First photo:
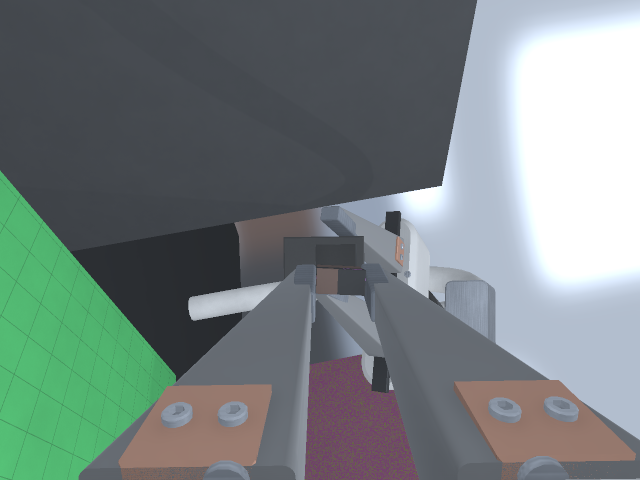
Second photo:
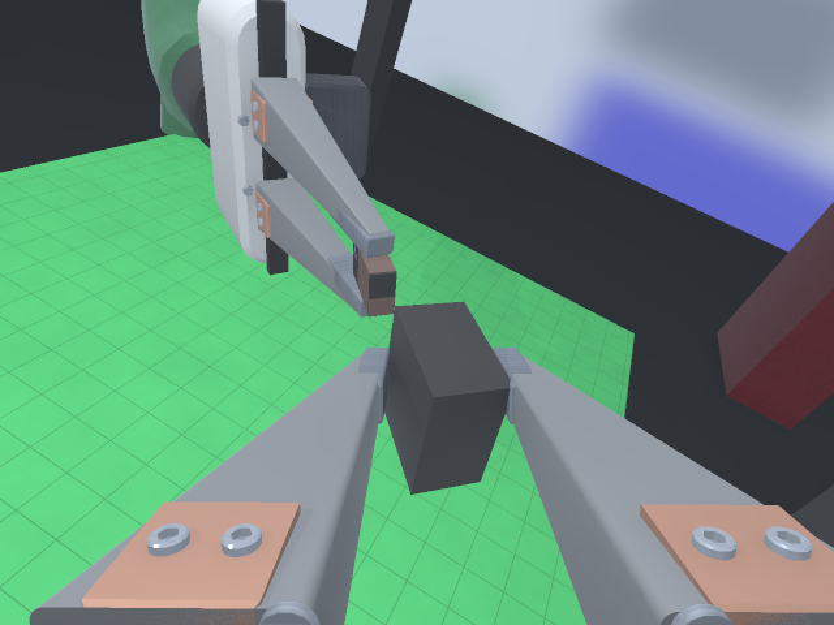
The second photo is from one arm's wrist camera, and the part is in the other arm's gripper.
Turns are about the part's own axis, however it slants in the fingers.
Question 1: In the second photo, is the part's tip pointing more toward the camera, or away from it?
toward

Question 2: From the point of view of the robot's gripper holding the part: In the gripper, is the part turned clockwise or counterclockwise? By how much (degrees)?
clockwise, 4°

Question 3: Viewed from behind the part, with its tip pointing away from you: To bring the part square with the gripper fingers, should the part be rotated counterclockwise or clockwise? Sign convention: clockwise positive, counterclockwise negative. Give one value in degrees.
-4

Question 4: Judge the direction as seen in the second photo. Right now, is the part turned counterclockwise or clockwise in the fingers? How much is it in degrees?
counterclockwise, 4°
